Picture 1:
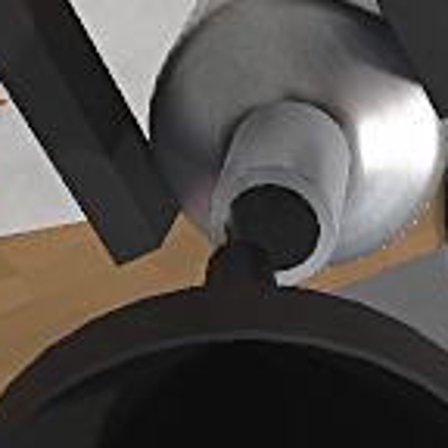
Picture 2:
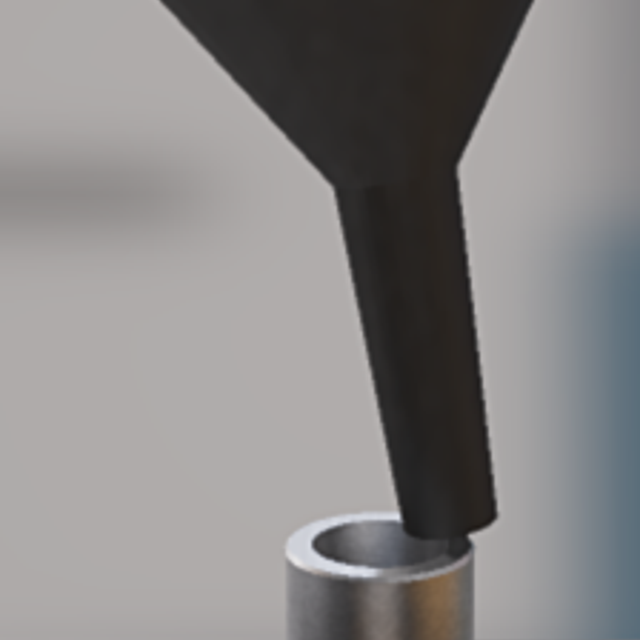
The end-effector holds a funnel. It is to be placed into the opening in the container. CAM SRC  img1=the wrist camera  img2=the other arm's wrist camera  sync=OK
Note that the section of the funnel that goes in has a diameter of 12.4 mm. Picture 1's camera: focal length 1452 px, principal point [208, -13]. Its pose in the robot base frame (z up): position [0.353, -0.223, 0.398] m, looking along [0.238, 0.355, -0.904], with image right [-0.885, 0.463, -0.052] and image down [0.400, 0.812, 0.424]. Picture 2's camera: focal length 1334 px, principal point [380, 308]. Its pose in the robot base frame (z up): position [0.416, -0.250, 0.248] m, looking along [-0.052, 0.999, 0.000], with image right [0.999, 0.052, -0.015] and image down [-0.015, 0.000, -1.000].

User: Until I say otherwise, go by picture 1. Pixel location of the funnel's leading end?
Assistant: [240, 272]
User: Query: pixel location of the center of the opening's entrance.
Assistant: [271, 228]
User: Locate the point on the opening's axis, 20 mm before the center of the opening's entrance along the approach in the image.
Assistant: [254, 296]
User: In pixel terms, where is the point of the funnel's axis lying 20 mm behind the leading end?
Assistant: [241, 333]
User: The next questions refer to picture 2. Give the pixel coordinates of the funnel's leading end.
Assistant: [450, 521]
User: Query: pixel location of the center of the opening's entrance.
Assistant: [380, 542]
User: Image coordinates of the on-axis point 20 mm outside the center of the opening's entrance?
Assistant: [380, 346]
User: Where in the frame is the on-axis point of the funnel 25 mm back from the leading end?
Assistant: [412, 283]
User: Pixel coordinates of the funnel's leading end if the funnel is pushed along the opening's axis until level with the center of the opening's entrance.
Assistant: [450, 529]
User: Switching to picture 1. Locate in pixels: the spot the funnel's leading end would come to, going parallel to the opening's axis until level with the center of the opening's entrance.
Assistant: [241, 269]
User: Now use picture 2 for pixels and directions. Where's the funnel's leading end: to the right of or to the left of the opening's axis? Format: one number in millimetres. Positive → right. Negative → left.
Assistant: 7.1
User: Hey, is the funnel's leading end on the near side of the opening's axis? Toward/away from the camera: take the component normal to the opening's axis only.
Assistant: No
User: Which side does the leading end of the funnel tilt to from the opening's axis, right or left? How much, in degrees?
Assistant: 9.2° right
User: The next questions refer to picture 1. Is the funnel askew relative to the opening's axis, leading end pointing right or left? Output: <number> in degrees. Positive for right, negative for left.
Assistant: -6.8
